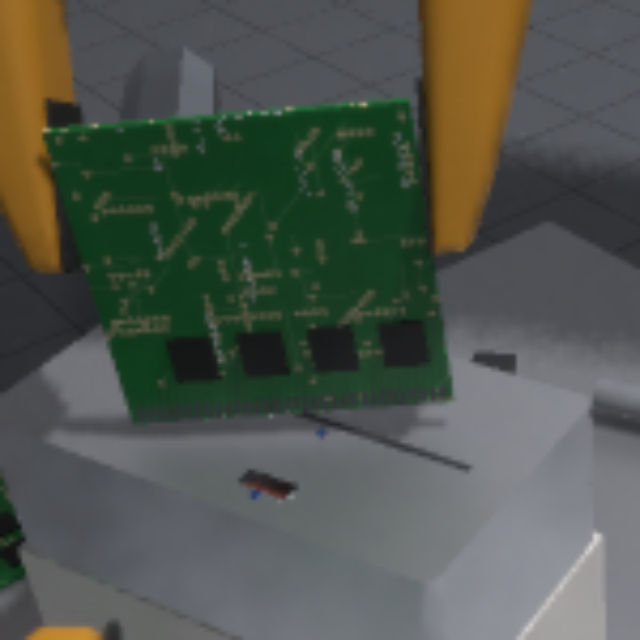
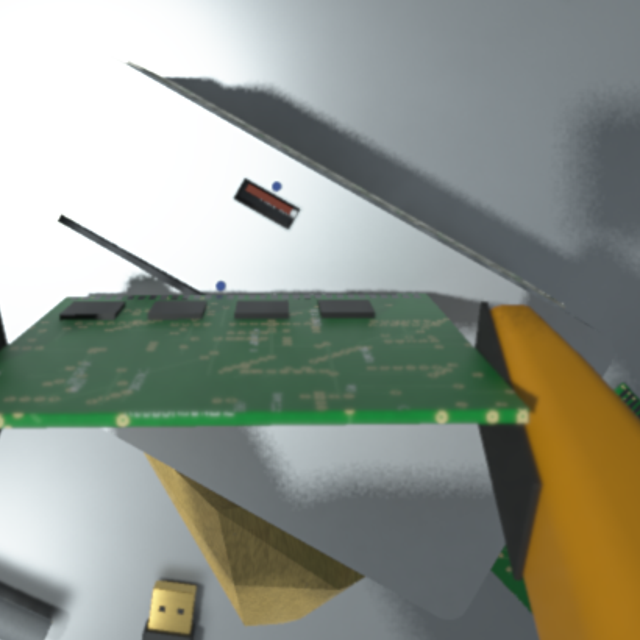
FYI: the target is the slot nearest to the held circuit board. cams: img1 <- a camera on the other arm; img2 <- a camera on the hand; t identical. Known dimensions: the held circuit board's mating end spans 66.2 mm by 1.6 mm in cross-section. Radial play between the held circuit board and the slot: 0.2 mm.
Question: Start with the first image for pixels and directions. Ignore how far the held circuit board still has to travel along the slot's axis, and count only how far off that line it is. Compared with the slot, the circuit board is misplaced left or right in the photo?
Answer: Left
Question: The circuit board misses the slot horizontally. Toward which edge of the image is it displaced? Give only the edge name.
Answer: left
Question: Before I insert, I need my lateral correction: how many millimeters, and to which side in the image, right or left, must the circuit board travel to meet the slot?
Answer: 7 mm, right
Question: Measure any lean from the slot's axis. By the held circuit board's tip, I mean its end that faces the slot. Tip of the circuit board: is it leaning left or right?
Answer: Right.
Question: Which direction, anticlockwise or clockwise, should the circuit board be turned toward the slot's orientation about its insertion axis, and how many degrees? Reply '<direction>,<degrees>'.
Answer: clockwise,29
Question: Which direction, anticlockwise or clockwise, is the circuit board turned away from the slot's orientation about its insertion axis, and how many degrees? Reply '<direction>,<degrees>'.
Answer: anticlockwise,29
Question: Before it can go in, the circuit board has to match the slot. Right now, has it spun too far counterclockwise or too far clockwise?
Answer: counterclockwise
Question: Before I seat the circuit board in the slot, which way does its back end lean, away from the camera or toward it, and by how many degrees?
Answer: Away from the camera, by 2 degrees.
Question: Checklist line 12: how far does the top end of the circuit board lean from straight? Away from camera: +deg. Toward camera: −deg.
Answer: 2°
